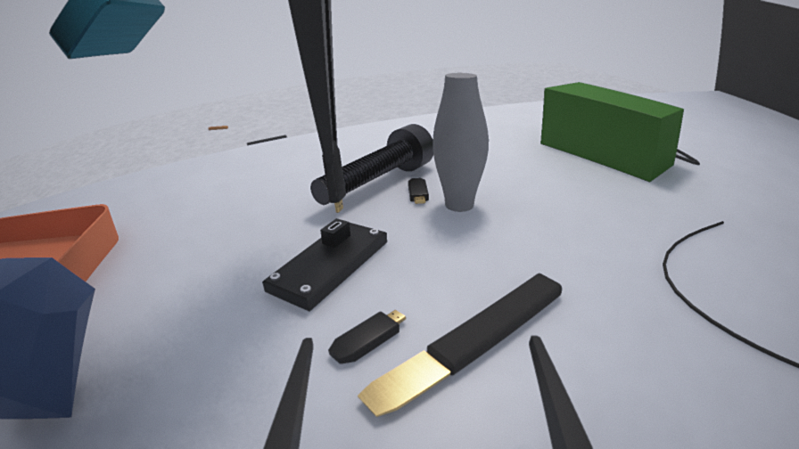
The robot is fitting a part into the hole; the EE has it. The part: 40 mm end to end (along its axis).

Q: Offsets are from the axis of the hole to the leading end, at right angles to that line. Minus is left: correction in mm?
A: -4.0 mm

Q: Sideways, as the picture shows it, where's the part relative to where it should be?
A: Too far right

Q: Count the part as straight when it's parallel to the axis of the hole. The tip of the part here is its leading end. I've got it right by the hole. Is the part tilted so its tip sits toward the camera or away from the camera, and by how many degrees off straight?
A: Tip toward the camera, 7°

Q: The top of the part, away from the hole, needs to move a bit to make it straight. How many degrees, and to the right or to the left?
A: 2° to the right

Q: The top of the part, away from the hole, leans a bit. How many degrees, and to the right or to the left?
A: 2° to the left

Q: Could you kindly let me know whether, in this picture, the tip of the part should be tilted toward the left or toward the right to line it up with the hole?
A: The tip should be tilted toward the left.
